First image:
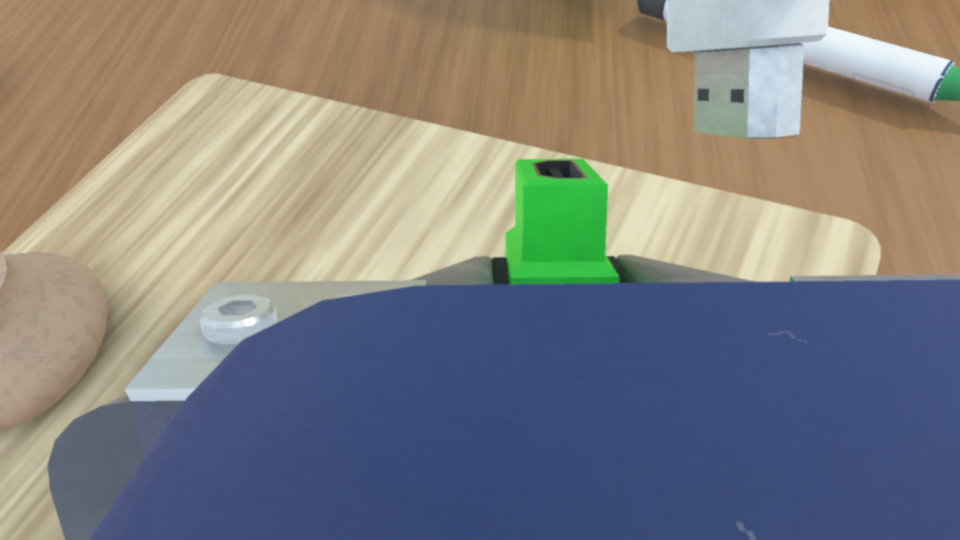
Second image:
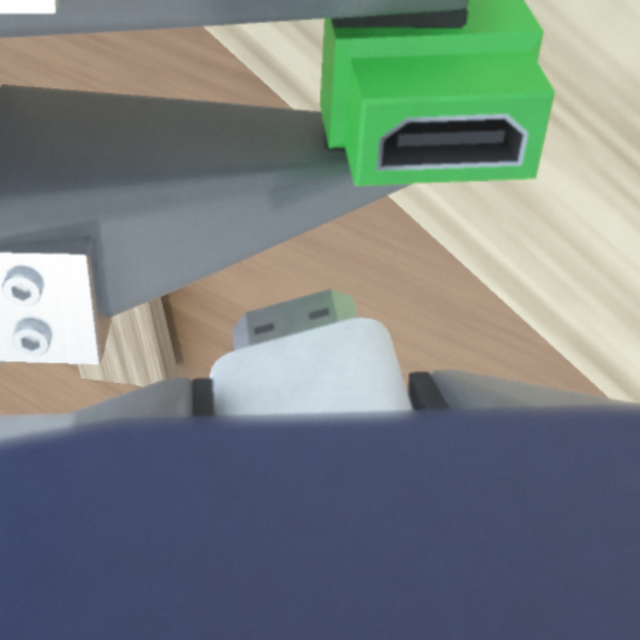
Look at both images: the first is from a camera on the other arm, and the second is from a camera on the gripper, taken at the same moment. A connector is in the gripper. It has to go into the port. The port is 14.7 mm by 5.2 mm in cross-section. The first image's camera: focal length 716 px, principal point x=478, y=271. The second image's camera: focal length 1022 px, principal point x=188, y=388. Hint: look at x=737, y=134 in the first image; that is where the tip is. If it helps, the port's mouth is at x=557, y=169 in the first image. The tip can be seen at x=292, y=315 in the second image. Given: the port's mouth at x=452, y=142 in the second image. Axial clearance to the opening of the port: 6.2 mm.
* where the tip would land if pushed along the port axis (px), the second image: x=287, y=282
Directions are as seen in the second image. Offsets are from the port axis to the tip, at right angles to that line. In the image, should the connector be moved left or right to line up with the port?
Right
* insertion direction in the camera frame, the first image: [0.01, 0.96, 0.29]
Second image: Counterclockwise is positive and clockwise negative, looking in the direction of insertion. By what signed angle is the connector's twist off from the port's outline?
+15.8°
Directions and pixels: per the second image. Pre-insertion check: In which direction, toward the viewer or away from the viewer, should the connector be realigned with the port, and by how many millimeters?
Toward the viewer, 12.2 mm
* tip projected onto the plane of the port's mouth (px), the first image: x=731, y=190
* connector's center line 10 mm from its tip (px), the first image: x=739, y=37
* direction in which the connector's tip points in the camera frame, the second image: [-0.02, -0.63, 0.78]
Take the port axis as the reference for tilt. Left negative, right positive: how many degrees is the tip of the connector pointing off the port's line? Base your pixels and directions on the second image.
-1.9°
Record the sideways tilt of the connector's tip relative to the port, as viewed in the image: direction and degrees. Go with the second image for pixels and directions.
Left, 1.9°
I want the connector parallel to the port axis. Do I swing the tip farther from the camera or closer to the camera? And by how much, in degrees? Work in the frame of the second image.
3.1 deg closer
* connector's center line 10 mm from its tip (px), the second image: x=302, y=369
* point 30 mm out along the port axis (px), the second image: x=523, y=320
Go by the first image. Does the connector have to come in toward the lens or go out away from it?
out
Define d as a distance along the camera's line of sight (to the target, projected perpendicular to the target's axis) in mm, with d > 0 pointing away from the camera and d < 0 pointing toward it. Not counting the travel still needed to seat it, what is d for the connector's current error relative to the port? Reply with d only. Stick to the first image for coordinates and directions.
-12.7
